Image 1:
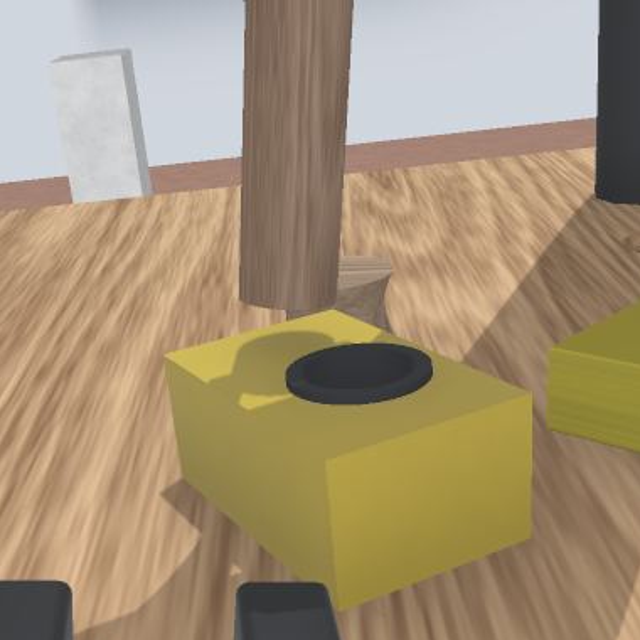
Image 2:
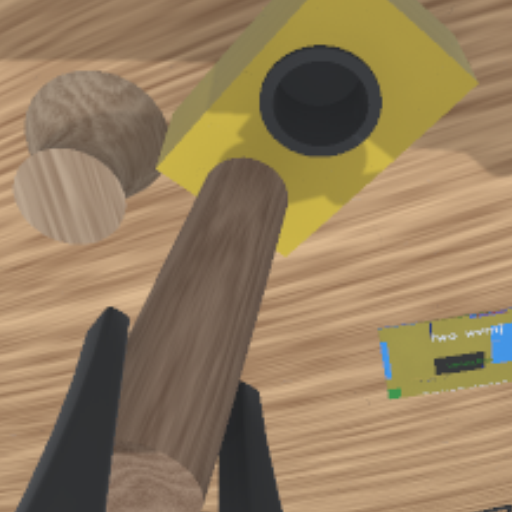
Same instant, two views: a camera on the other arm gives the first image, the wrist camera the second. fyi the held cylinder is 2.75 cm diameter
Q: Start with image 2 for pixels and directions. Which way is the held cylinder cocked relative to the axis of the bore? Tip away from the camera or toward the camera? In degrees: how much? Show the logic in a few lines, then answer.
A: Tip at x=245, y=196
50 mm back along its center line: x=210, y=288
If it were straight, that would be at x=232, y=304
The difference has a component of 13.5 px toward the camera
At about 2.81 px/mm, that's 13.5 / 2.81 = 4.8 mm
Its tail end leans asin(4.8 / 50) = 6° that way, so its tip points away from the camera
=> away, 6 degrees

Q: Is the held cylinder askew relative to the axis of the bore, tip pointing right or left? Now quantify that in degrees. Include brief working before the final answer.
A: Tip at x=245, y=196
50 mm back along its center line: x=210, y=288
If it were straight, that would be at x=232, y=304
The difference has a component of 22.4 px left
At about 3.81 px/mm, that's 22.4 / 3.81 = 5.9 mm
Its tail end leans asin(5.9 / 50) = 7° that way, so its tip points right
=> right, 7 degrees

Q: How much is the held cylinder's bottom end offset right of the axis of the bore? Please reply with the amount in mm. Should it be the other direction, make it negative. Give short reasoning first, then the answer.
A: Tip at x=245, y=196, bore at x=320, y=104
Gap along the axis ≈ 10.6 mm
Pushed straight in, it lands at x=247, y=178
Its miss has a component of 70.9 px left
Scale that way ≈ 3.15 px/mm
Offset = 70.9 / 3.15 = 22.5 mm
=> -22.5

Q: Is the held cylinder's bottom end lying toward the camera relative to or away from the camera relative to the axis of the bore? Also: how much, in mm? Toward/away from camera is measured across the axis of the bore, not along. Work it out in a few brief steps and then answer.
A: Image 2: tip at x=245, y=196, bore at x=320, y=104
Image 1: tip at x=287, y=298, bore at x=358, y=367
Let g be the gap along the axis, d the offset away from image 2's camera, and s the offset to the right in image 2
s ≈ -22.5 mm
In image 2 it looks 27.5 mm out along the axis: 0.46 g + 0.88 d + 0.1 s = 27.5
In image 1 it looks 20.8 mm out along the axis: 0.94 g + 0.13 d - 0.33 s = 20.8
Solving: g = 10.3 mm, d = 28.4 mm
=> away, 28.4 mm
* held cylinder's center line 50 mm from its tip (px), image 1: x=295, y=110
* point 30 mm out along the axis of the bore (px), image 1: x=349, y=253
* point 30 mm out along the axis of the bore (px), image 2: x=323, y=155
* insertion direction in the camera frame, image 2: [0.11, -0.61, 0.78]
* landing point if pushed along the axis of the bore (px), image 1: x=291, y=334

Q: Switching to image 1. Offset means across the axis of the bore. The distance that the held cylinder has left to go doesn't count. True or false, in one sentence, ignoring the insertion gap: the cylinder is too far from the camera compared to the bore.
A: True, it is too far from the camera.
